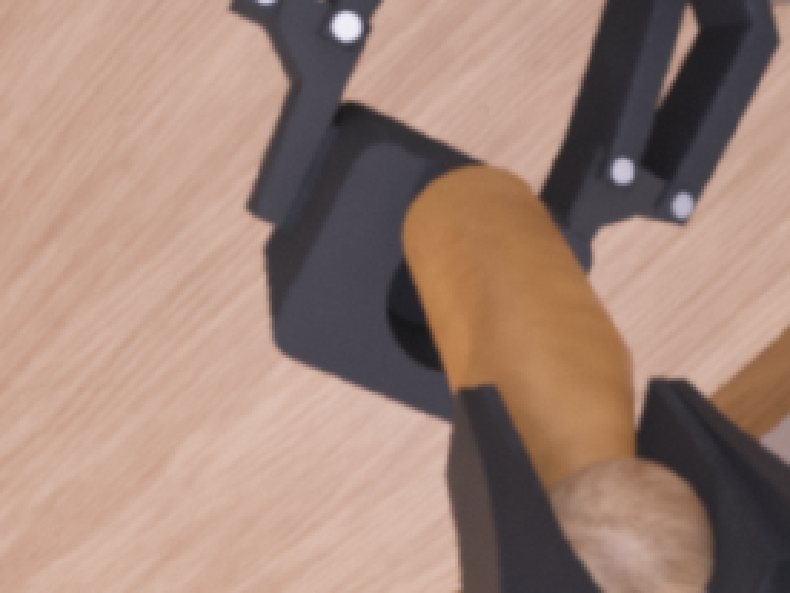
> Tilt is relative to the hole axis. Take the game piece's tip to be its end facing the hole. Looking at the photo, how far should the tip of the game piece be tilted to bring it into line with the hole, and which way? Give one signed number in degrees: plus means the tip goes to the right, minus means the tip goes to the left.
2°
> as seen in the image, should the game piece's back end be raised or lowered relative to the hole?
it should be raised.
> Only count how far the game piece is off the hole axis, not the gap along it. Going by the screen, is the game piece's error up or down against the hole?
The error is up on the screen.
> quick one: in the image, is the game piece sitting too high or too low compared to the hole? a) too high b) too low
a
